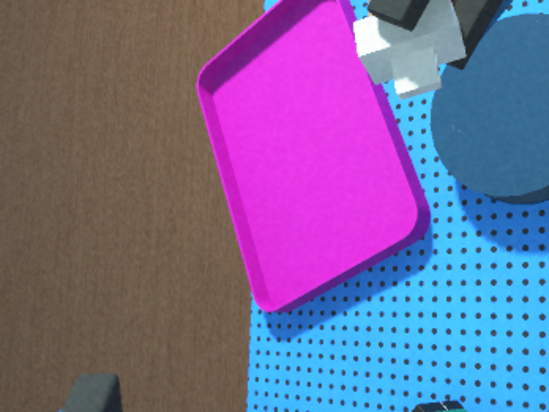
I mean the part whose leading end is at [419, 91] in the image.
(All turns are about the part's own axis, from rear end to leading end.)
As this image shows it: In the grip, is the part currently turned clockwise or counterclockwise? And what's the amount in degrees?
clockwise, 18.9 degrees
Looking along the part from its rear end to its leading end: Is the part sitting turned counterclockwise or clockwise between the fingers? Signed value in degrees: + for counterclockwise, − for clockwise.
18.9
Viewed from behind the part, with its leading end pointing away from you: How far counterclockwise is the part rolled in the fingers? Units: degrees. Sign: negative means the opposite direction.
18.9
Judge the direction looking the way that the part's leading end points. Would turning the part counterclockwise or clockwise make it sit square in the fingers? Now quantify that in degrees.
clockwise, 18.9 degrees
